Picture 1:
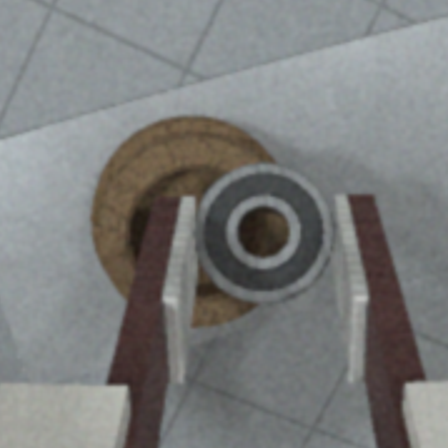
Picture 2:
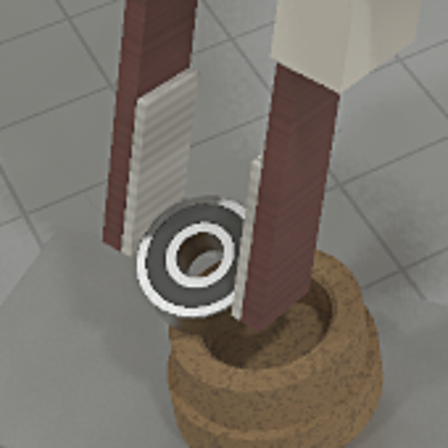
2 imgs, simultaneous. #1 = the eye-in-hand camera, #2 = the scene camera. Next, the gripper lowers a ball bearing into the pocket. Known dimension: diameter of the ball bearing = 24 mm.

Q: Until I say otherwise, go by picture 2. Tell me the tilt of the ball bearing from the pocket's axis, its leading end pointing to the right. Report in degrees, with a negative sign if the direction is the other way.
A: 8
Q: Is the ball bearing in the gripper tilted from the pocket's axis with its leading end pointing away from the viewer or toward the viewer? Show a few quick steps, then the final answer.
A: If it were straight, the ball bearing would be seen about 45° from end-on
It's seen about 24° from end-on
Its rear end leans 45 - 24 = 21° toward the viewer, so its leading end points away from the viewer
=> Away
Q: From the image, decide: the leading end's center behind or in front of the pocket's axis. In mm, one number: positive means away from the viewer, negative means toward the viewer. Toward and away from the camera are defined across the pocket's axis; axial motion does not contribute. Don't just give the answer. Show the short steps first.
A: Picture 2: leading end at (211, 273), pocket at (266, 314)
Picture 1: leading end at (266, 238), pocket at (196, 235)
Let g be the gap along the axis, d the offset away from picture 2's camera, and s the offset to the right in picture 2
s ≈ -8.5 mm
In picture 2 it looks 9.9 mm out along the axis: 0.69 g + 0.73 d + 0.01 s = 9.9
In picture 1 it looks 12.2 mm across the axis (right is positive): 0.59 d - 0.81 s = 12.2
Solving: g = 4.9 mm, d = 9.0 mm
=> 9.0
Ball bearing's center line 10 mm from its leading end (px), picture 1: (263, 231)
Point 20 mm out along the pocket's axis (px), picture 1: (203, 264)
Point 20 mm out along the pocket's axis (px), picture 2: (252, 239)
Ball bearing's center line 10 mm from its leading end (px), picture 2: (200, 255)
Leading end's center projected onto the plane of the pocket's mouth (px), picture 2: (215, 291)
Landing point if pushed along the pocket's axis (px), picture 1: (263, 231)
